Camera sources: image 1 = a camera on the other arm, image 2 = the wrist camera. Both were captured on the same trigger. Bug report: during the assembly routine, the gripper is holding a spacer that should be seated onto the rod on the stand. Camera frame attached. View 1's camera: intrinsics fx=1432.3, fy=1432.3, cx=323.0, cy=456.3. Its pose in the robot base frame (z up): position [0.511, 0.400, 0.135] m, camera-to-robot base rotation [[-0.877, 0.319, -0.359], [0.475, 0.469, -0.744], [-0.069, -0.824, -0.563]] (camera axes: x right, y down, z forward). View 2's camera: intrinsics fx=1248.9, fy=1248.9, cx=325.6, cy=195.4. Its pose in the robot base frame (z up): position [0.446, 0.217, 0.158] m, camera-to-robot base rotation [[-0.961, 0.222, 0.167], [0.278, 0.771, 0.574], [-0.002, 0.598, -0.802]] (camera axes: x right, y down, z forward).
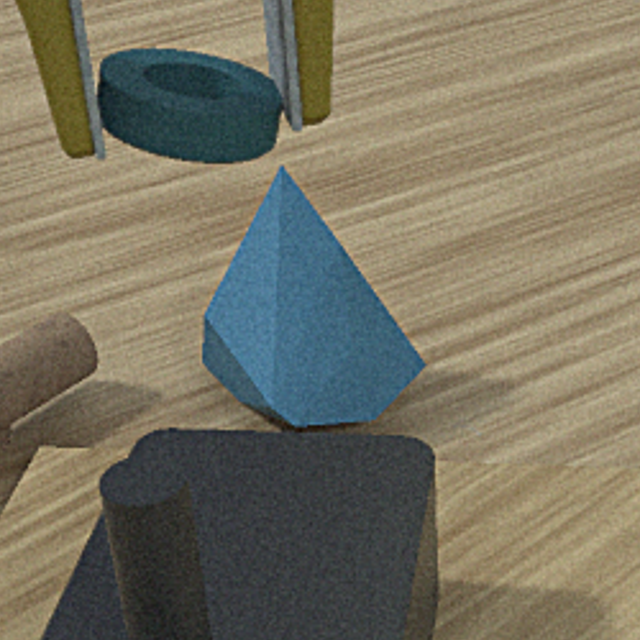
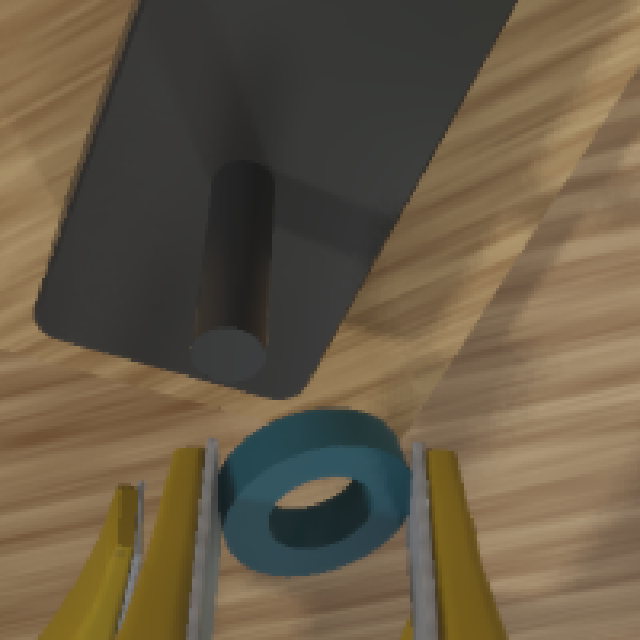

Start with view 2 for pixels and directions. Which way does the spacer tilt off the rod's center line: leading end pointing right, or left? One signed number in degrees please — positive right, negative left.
-15
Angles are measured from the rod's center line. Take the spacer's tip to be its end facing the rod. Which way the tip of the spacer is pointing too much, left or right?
It points too much to the left.
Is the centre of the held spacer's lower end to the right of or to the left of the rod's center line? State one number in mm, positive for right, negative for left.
7.8
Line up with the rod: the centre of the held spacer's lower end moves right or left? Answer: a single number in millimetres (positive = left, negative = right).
7.8
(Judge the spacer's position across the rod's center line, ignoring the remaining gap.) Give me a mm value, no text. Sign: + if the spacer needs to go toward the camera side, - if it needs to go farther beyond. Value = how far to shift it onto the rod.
-12.8
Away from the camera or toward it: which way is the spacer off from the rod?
toward
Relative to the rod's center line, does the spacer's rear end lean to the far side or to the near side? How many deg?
0°
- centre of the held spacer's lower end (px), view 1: (186, 128)
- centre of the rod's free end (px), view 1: (143, 479)
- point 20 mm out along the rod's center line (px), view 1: (107, 272)
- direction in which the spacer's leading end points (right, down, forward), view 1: [-0.18, 0.83, 0.53]
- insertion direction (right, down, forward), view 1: [0.07, 0.82, 0.56]
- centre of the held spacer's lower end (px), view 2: (308, 472)
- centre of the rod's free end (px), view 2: (228, 355)
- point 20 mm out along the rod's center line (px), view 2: (213, 510)
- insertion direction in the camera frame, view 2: [0.00, -0.60, 0.80]
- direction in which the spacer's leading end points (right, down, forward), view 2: [-0.25, -0.60, 0.76]
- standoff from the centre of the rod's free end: 26.1 mm
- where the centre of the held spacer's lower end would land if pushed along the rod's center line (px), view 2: (311, 264)
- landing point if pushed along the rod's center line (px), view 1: (220, 391)
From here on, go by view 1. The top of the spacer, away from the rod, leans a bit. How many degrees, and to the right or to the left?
15° to the right
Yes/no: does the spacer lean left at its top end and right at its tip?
no
